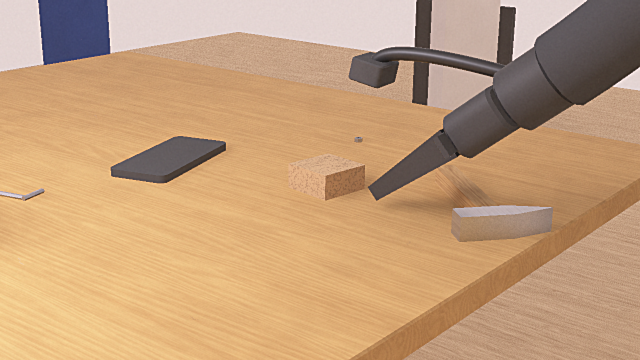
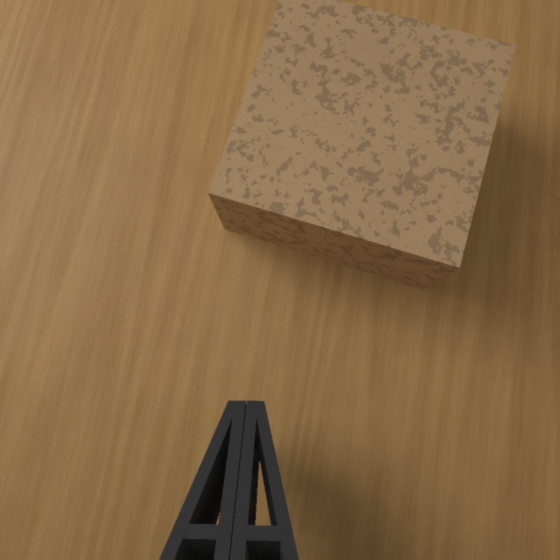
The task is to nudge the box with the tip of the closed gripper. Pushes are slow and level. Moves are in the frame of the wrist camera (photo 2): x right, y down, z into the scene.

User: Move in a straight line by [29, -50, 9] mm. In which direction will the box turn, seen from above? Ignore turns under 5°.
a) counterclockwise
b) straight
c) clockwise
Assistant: a

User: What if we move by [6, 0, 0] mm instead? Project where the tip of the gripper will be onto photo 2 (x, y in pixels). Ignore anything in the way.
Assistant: [274, 422]

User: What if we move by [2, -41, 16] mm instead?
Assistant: [259, 254]
